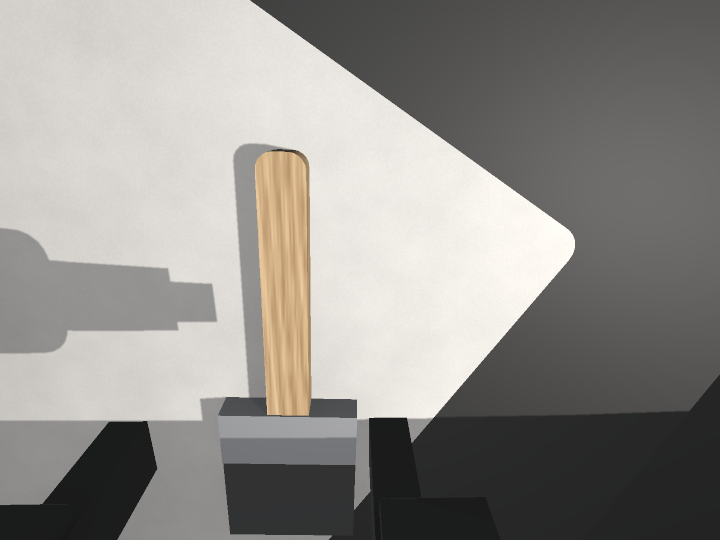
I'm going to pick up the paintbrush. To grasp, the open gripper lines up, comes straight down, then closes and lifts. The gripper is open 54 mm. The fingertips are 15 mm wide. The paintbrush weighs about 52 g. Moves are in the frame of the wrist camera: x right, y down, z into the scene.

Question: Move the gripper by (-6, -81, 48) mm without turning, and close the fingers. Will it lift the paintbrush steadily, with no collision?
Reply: Yes.
